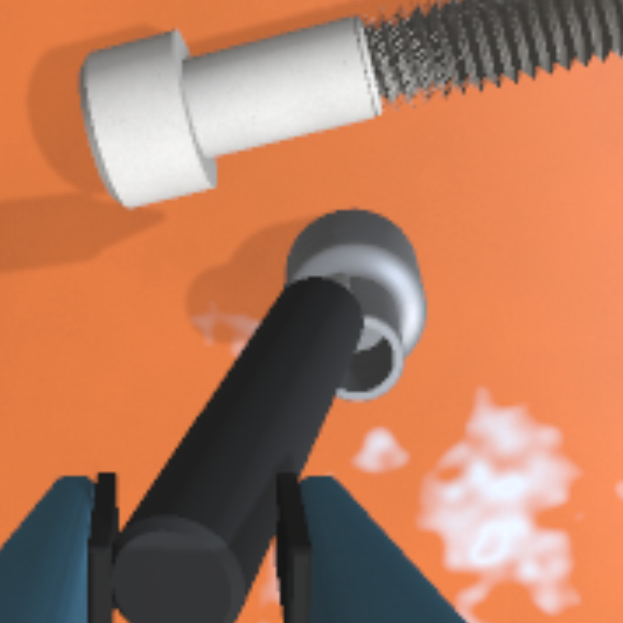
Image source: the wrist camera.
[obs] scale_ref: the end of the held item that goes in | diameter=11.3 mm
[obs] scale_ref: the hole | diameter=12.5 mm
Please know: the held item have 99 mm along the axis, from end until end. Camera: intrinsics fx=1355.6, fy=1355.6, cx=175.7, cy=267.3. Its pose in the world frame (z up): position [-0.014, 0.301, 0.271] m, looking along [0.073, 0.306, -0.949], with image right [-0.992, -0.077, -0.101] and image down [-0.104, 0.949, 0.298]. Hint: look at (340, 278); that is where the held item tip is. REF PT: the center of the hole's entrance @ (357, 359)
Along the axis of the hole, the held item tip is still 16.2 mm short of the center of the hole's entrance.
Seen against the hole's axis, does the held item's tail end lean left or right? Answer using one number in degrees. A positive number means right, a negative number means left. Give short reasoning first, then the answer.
Leading end at (340, 278)
50 mm back along its center line: (277, 393)
If it were straight, that would be at (346, 403)
The difference has a component of 67.8 px left
At about 8.16 px/mm, that's 67.8 / 8.16 = 8.3 mm
Its tail end leans asin(8.3 / 50) = 10° that way, so its leading end points right
Final answer: -10

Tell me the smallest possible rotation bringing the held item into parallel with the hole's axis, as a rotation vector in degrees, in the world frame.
[0, -10, 0]

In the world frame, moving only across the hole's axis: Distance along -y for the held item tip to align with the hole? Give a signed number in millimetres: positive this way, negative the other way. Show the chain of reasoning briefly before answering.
Move right ≈ 2.0 mm, along [-0.99, -0.17, 0.00]
Move to the far side ≈ 20.0 mm, along [-0.17, 0.99, 0.00]
y: 2.0 × -0.17 + 20.0 × 0.99 = 19.5 mm
Final answer: -19.5

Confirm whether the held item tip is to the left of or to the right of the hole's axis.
Left

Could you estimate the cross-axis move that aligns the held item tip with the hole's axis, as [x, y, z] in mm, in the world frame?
[-5.4, 19.3, 0.0]

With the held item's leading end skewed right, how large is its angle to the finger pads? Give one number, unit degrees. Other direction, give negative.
+15

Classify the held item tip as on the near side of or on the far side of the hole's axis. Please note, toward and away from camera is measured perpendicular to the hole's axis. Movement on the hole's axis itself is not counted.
Near side

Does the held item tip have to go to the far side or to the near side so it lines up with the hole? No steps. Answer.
Far side

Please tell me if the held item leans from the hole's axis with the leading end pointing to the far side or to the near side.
Far side

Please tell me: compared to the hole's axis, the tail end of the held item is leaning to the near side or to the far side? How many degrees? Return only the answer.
Near side, 2°
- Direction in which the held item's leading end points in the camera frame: [0.27, -0.27, 0.92]
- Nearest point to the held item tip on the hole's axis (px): (360, 395)
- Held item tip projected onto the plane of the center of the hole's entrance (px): (339, 249)
